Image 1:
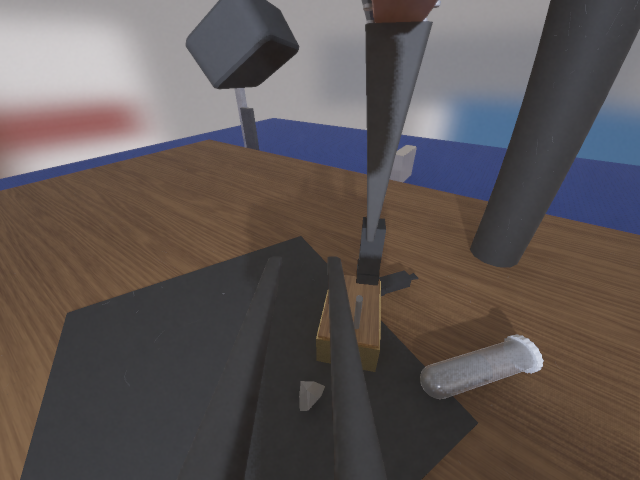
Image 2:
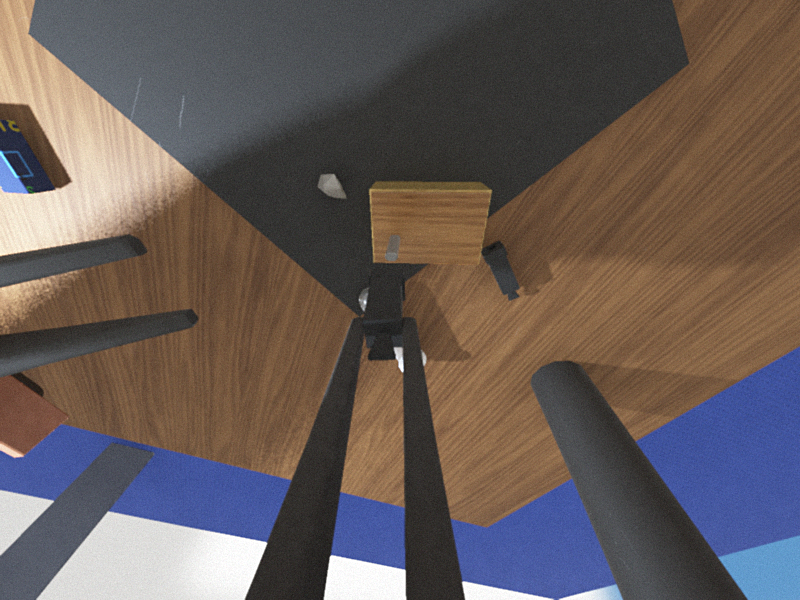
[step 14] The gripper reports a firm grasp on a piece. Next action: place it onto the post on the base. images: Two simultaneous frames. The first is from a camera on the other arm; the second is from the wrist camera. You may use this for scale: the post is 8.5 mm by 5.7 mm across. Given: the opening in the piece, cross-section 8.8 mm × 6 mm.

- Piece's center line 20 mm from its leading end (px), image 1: (369, 256)
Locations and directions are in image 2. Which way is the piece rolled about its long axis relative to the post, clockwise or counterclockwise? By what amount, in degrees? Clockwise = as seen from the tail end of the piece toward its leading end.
2.5° counterclockwise
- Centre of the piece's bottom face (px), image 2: (388, 281)
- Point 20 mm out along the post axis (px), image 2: (388, 270)
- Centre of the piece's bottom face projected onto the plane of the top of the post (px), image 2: (391, 262)
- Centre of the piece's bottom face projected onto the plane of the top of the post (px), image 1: (364, 299)
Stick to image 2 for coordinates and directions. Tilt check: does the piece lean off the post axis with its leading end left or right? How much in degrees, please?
2.8° left
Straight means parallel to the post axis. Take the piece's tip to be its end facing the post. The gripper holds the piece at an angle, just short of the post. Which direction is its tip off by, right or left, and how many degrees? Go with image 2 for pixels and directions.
Left, 2.8 degrees
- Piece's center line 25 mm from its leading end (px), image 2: (386, 304)
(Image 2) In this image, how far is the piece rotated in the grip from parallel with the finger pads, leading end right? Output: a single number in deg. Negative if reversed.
0.0
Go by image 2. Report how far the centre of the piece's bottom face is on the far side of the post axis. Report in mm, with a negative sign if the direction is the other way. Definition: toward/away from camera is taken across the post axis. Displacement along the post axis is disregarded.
+3.7
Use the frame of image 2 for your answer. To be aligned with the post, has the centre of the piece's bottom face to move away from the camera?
No
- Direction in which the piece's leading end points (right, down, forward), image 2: [0.00, -0.53, 0.85]
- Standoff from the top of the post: 26.2 mm
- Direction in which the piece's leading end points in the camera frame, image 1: [0.00, 0.84, 0.54]
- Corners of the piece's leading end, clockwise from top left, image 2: (369, 268), (404, 267), (405, 292), (372, 293)
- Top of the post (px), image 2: (391, 257)
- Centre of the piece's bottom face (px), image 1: (367, 276)
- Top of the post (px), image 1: (359, 298)
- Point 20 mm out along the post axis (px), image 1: (361, 281)
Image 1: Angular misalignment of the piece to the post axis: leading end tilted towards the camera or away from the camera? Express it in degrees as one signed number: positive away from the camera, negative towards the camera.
-2.8
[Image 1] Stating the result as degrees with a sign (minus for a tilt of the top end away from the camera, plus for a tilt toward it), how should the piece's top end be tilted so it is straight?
+2.8°
